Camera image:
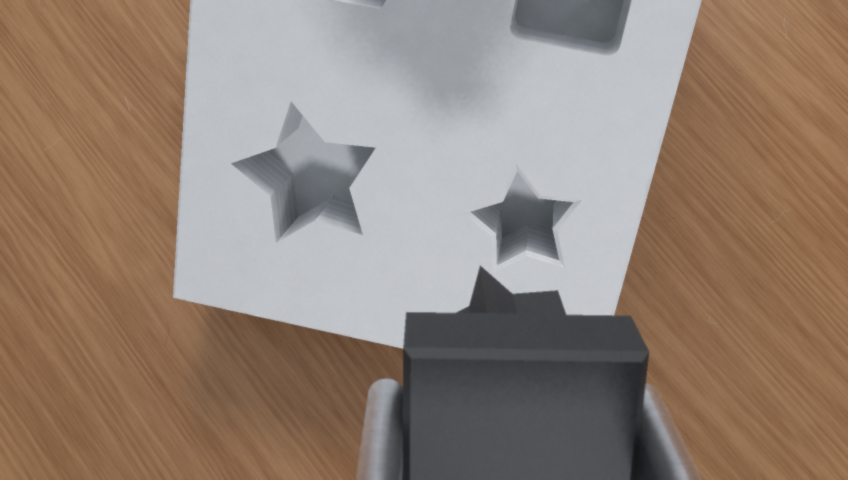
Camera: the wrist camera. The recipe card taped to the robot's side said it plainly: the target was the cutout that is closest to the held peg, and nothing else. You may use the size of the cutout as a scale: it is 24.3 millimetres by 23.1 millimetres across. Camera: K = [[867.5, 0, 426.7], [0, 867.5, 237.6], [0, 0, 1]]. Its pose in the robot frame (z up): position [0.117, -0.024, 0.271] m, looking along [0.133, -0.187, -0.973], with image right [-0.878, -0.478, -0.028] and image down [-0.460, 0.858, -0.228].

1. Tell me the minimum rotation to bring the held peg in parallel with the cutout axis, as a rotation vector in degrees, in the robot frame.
[-5, 5, -4]
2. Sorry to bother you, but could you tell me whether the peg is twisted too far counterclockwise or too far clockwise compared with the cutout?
Counterclockwise
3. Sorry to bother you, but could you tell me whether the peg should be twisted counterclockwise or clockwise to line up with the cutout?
Clockwise
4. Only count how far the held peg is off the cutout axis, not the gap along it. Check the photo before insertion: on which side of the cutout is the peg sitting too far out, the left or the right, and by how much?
The left, 1.8 mm
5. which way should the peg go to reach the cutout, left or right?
right
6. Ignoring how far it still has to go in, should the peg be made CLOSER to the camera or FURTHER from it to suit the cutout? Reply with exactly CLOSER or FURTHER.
FURTHER
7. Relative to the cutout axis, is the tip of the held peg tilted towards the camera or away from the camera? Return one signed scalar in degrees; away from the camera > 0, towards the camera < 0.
3
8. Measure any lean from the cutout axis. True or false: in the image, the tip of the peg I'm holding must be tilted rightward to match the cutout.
True
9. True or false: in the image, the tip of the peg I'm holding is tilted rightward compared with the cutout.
False
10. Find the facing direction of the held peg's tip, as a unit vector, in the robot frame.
[0.27, -0.46, -0.84]
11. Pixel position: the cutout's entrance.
(523, 224)
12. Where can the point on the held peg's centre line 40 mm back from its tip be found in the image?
(520, 459)
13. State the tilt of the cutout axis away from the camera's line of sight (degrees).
20°
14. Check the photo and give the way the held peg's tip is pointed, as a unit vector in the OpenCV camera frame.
[0.01, -0.33, 0.94]
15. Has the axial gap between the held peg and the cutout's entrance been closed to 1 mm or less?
No
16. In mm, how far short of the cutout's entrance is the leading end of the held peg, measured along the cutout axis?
58.0 mm
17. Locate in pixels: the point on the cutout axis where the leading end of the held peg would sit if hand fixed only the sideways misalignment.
(507, 339)
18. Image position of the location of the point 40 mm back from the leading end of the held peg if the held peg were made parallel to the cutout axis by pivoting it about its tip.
(477, 466)
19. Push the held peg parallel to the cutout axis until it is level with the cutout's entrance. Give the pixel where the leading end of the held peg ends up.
(516, 214)
